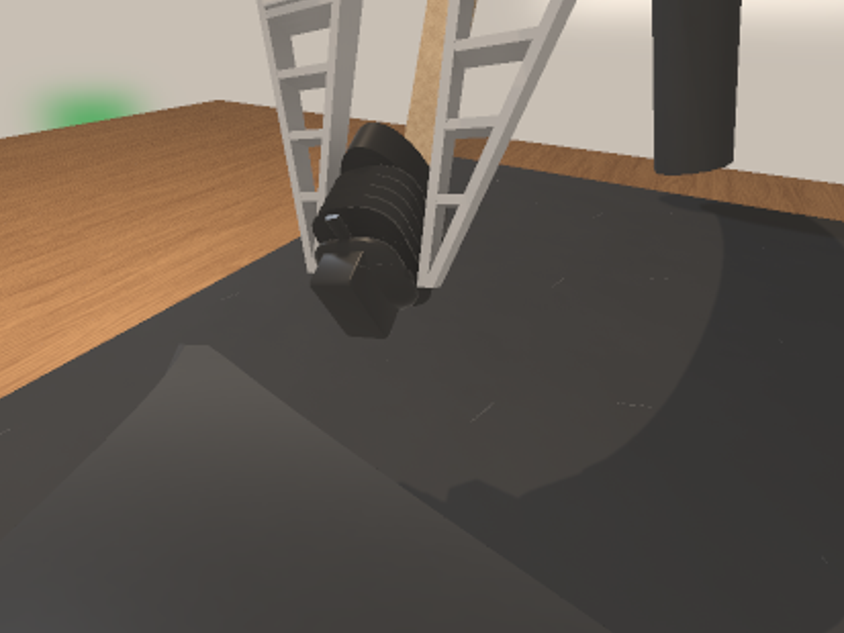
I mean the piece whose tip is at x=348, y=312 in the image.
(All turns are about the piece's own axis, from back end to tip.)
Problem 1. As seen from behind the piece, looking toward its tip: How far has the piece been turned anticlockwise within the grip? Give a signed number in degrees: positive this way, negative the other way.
-13.0

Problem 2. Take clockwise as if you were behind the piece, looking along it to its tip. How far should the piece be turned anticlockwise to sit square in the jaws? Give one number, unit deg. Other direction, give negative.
+13.0

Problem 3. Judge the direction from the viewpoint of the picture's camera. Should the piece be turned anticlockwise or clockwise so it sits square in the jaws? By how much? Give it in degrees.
clockwise, 13.0°
